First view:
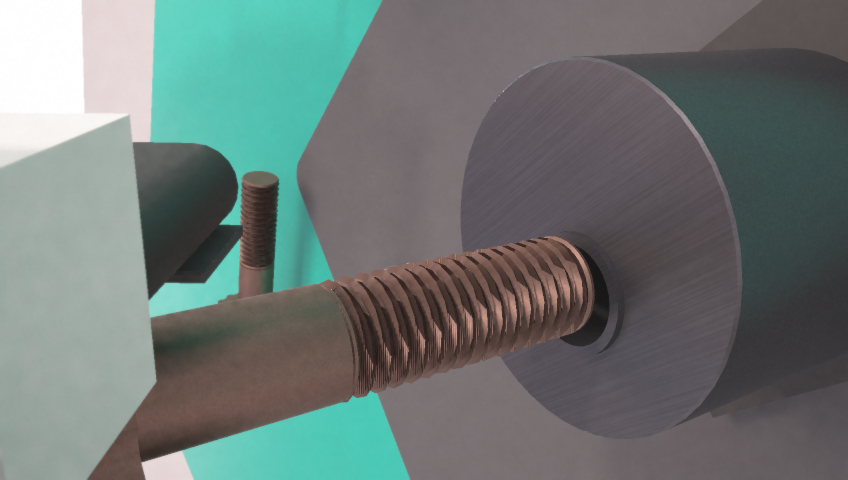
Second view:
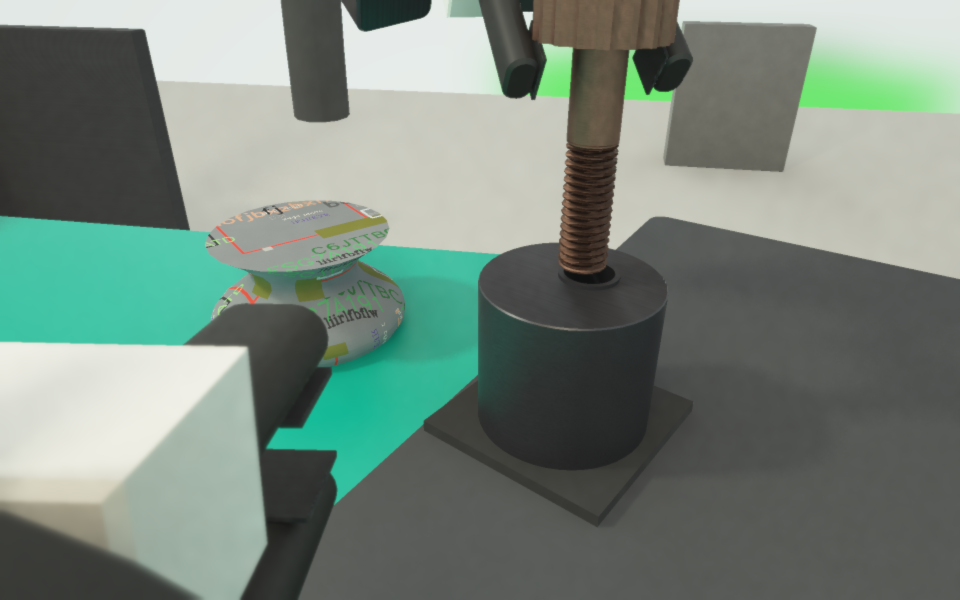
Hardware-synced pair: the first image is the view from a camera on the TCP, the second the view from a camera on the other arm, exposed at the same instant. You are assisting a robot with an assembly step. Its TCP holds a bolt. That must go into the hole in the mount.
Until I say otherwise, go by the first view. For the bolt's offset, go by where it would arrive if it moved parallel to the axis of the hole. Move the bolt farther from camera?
Yes
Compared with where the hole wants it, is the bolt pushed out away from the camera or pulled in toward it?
Pulled in
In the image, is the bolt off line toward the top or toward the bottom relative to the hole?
Toward the top
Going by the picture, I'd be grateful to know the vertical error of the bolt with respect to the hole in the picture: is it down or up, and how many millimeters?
Up, 2.5 mm
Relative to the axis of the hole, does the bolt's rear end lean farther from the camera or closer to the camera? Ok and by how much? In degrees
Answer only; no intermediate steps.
0°
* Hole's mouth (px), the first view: (570, 294)
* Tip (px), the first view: (560, 284)
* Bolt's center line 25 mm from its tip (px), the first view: (456, 310)
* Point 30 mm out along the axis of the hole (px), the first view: (447, 327)
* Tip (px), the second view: (581, 264)
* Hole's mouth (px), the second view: (589, 272)
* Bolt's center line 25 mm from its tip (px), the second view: (587, 205)
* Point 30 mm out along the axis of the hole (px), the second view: (595, 202)
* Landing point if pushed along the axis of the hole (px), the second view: (581, 272)
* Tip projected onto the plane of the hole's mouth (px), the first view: (573, 280)
